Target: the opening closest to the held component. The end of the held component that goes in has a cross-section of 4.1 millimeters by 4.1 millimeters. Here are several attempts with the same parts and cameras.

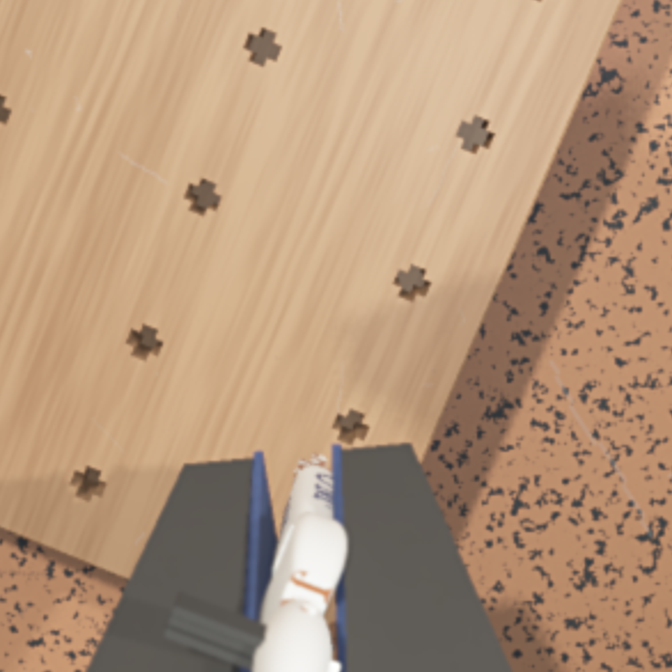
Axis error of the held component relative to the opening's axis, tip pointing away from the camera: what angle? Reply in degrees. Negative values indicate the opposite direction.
0
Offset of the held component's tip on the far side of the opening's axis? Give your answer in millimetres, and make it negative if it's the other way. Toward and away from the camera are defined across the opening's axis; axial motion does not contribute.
-0.3
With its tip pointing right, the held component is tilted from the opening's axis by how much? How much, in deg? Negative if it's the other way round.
0
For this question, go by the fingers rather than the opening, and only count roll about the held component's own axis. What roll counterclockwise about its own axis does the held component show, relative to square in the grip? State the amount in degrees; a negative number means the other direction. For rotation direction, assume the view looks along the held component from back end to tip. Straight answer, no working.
-27
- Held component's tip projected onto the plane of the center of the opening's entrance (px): (319, 422)
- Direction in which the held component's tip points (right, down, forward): [0.04, -0.11, 0.99]

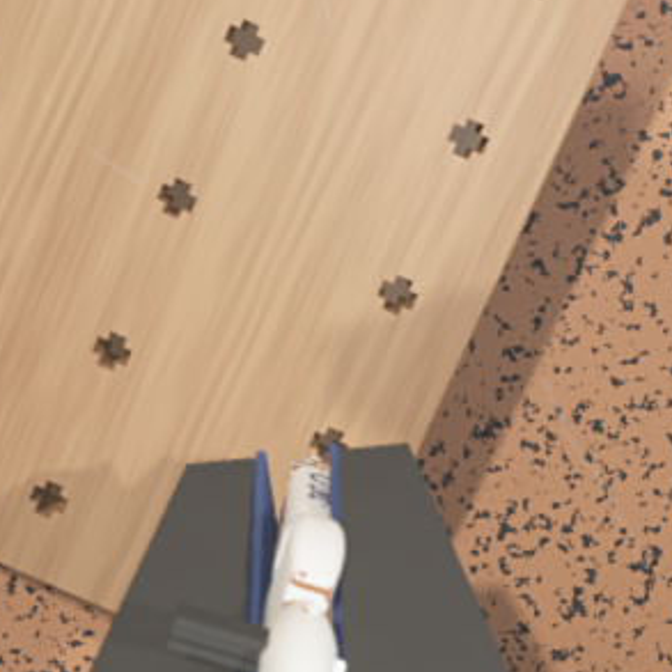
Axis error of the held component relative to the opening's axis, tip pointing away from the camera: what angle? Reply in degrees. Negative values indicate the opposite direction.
0
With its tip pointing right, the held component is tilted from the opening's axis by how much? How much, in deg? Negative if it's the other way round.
-1
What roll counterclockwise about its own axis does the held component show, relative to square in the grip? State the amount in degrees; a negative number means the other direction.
-24
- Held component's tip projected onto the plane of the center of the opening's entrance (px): (310, 444)
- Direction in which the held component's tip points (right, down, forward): [0.01, -0.12, 0.99]

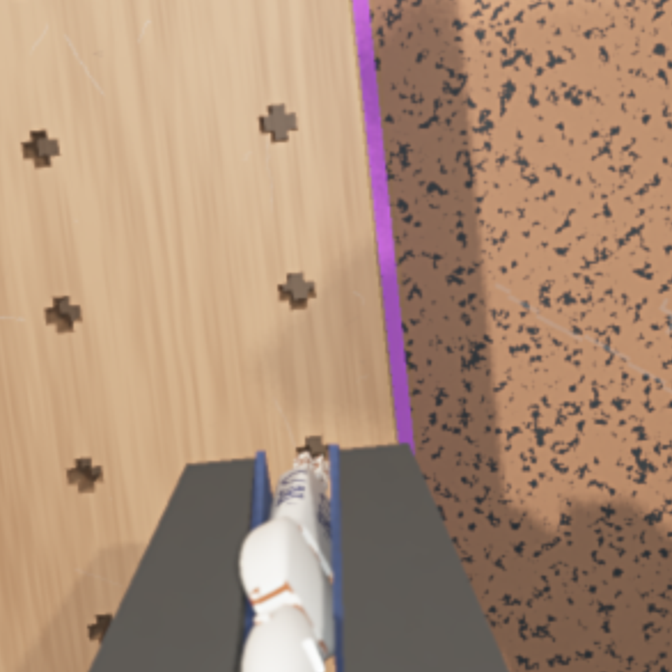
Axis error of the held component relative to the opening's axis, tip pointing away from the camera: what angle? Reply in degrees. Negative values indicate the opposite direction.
-1
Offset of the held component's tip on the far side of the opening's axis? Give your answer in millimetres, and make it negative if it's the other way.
-1.9
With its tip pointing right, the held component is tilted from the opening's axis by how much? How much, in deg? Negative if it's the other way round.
0
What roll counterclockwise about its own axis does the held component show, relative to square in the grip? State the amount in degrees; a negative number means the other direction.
23
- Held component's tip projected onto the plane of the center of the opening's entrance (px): (314, 438)
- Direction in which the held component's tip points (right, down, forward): [0.04, -0.13, 0.99]

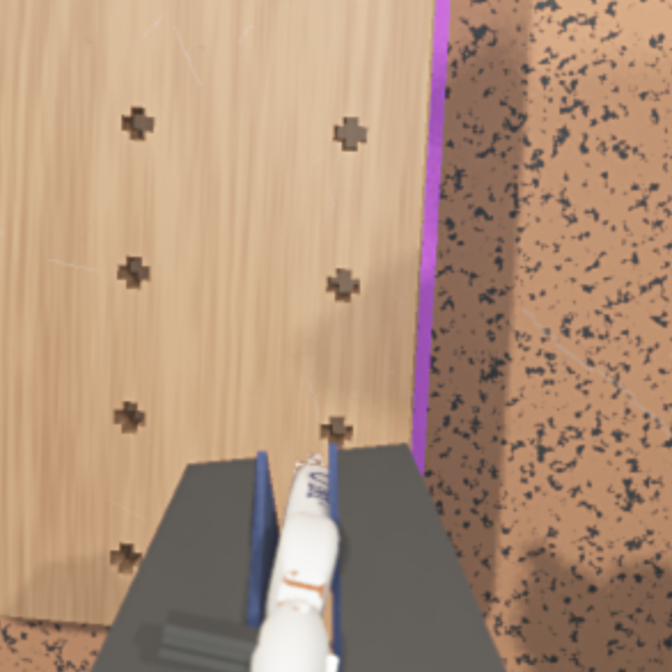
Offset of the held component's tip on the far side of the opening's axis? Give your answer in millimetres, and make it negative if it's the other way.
-3.6
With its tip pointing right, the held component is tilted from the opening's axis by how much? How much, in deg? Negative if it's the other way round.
-3
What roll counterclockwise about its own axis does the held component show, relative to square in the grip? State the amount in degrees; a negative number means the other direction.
-18
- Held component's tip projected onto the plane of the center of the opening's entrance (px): (333, 405)
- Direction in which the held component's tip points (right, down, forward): [0.04, -0.11, 0.99]

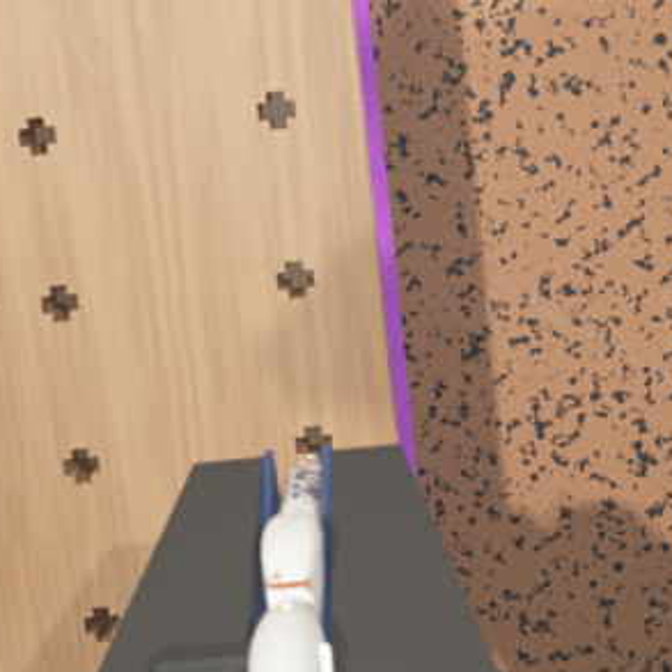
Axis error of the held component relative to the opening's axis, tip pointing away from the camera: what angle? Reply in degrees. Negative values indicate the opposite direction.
0
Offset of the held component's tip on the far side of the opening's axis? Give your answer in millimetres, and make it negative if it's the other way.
0.0
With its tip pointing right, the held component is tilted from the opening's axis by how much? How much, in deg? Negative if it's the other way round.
0
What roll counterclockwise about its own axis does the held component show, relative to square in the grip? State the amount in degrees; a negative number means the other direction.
0
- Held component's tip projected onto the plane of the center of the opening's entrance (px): (314, 444)
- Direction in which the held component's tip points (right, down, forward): [0.04, -0.11, 0.99]

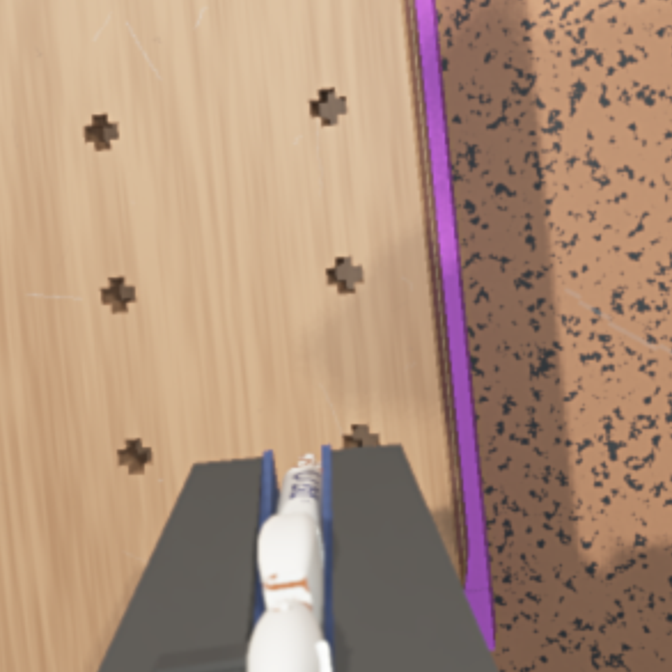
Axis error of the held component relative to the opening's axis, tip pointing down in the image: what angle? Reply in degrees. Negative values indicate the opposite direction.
-4
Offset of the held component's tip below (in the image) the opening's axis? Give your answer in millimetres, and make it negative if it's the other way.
1.1
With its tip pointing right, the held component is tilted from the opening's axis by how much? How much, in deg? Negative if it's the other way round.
-8
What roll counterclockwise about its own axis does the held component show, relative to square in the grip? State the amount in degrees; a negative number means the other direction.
3
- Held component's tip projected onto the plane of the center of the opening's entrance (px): (324, 450)
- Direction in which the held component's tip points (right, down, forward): [0.04, -0.11, 0.99]

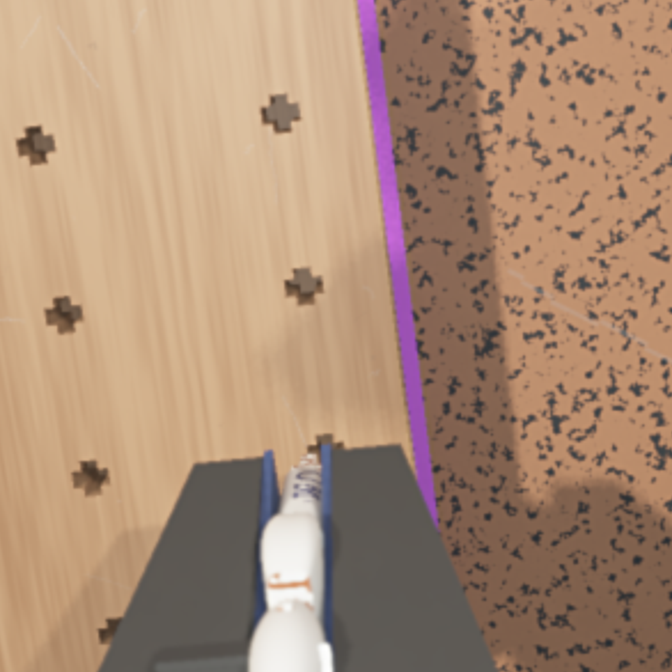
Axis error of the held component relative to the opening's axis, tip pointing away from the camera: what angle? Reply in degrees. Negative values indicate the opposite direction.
2
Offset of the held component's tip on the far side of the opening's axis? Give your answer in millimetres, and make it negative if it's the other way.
-0.3
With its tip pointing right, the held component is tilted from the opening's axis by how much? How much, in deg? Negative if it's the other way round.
0
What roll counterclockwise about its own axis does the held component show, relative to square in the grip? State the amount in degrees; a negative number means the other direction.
0
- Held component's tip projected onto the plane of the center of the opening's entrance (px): (313, 448)
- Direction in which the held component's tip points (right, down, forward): [0.04, -0.11, 0.99]

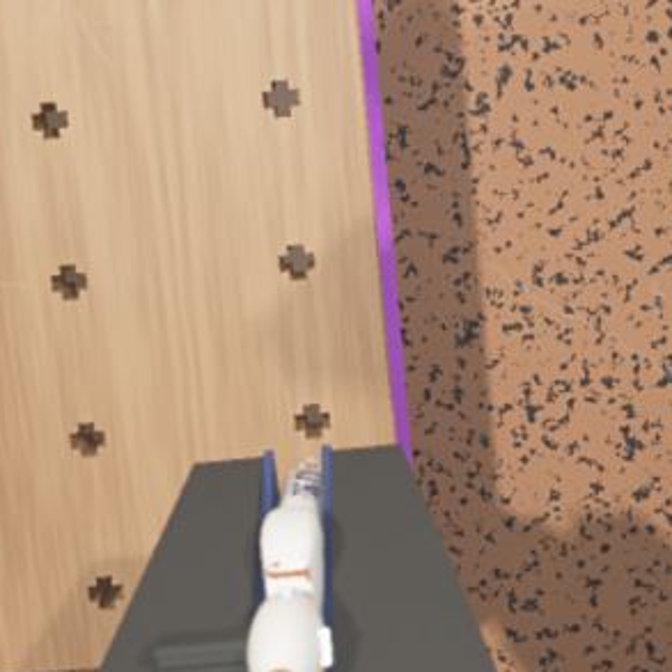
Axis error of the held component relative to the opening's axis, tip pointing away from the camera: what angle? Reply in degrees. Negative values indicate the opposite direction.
2
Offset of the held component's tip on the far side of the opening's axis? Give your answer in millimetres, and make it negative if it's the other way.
1.7
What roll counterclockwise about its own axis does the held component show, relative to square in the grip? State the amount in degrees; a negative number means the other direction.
0
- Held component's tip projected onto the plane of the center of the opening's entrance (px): (314, 434)
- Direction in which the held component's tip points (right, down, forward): [0.03, -0.08, 1.00]
